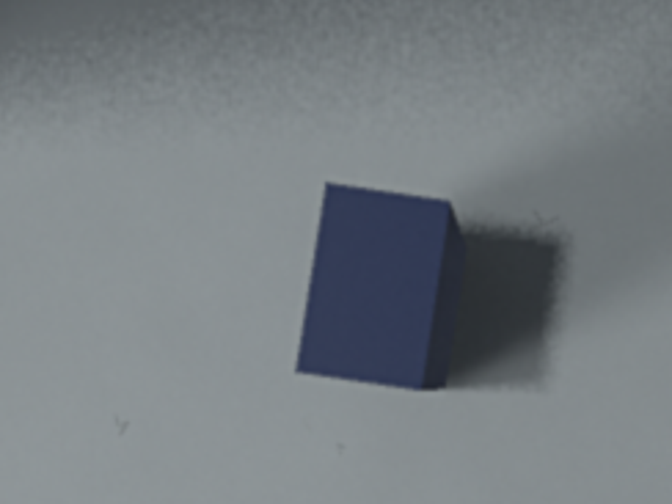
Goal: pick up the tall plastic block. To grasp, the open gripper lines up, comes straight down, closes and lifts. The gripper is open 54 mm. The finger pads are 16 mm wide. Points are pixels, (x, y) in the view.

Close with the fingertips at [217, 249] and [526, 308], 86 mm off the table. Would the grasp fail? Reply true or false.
true
